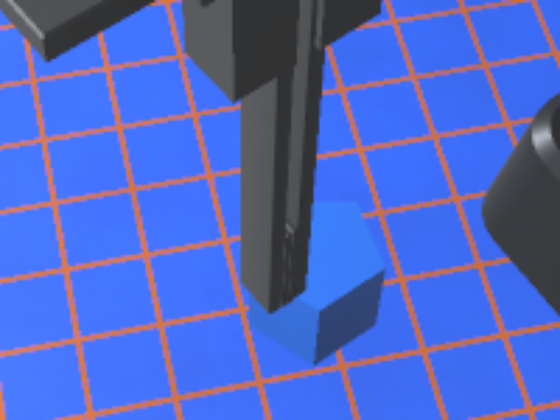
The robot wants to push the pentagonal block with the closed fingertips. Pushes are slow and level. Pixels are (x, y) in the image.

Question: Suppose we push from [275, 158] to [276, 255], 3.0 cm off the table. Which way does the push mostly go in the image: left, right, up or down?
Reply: down

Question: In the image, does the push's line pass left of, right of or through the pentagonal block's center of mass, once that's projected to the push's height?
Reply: Left of it

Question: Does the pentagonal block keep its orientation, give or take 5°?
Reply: No
